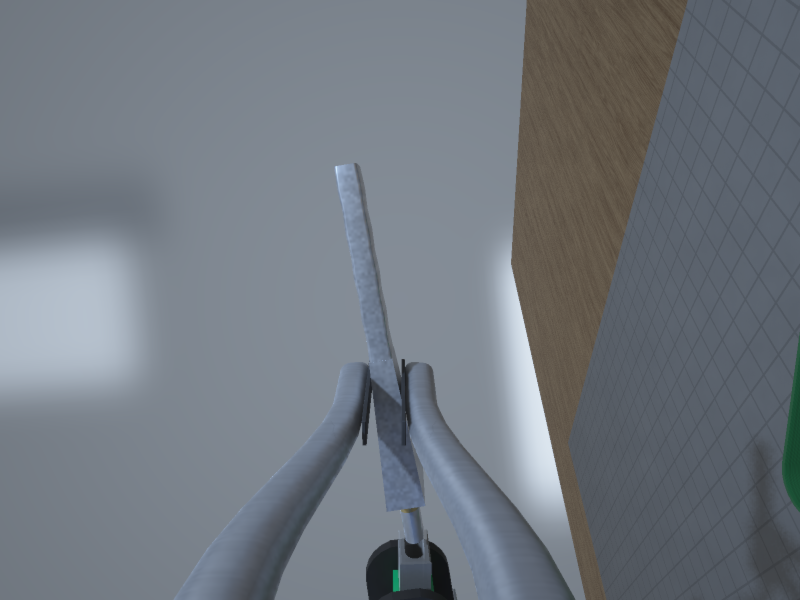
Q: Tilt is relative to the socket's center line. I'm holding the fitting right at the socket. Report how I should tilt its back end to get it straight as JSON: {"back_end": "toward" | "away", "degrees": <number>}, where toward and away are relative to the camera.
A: {"back_end": "toward", "degrees": 9}

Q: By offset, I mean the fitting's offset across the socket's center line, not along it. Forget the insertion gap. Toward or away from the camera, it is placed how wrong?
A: Too much toward the camera

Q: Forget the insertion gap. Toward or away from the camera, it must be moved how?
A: Away from the camera

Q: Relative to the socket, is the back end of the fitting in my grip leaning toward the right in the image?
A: No

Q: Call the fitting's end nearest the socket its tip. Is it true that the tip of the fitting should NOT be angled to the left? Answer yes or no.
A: no

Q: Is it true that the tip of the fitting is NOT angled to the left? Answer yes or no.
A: yes
